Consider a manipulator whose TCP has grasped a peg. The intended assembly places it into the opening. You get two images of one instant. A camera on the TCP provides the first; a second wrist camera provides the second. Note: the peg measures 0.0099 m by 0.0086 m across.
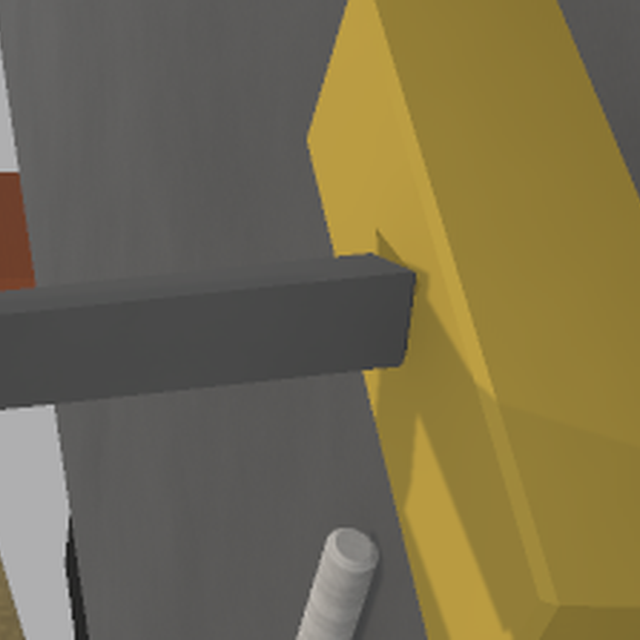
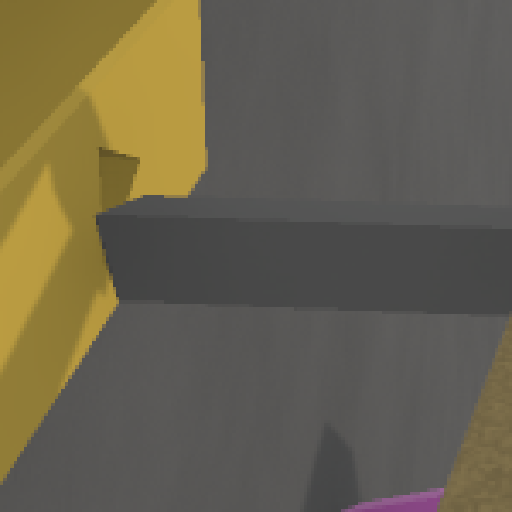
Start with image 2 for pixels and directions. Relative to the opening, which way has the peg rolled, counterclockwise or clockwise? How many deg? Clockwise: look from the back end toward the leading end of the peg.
counterclockwise, 13°
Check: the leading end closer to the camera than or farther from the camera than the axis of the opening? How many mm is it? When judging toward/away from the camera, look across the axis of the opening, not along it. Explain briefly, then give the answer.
Image 2: leading end at (115, 236), opening at (115, 192)
Image 1: leading end at (400, 295), opening at (393, 294)
Let g be the gap along the axis, d the offset away from image 2's camera, and s the offset downward in image 2
s ≈ 3.8 mm
In image 2 it looks 0.4 mm out along the axis: 0.95 g + 0.31 d = 0.4
In image 1 it looks 0.1 mm across the axis (down is positive): -0.99 d - 0.16 s = 0.1
Solving: g = 0.7 mm, d = -0.7 mm
Answer: closer, 0.7 mm
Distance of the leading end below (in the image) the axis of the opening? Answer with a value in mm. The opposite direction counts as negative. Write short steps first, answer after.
Leading end at (115, 236), opening at (115, 192)
Gap along the axis ≈ 0.7 mm
Pushed straight in, it lands at (107, 236)
Its miss has a component of 44.2 px down in the image
Scale that way ≈ 11.49 px/mm
Offset = 44.2 / 11.49 = 3.8 mm
Answer: 3.8
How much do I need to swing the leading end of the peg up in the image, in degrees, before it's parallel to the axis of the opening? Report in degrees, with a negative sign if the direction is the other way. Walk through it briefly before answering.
Leading end at (115, 236)
30 mm back along its center line: (446, 247)
If it were straight, that would be at (453, 248)
The difference has a component of 0.3 px up in the image
At about 11.65 px/mm, that's 0.3 / 11.65 = 0.0 mm
Its back end leans asin(0.0 / 30) = 0° that way
Answer: 0
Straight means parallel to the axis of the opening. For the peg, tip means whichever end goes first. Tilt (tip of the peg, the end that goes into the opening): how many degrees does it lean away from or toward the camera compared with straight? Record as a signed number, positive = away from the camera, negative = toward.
7°
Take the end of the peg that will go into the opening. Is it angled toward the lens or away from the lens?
Away from the lens
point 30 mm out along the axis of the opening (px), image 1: (38, 288)
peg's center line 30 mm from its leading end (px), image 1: (39, 334)
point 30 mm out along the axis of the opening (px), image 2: (449, 203)
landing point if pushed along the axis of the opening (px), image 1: (409, 296)
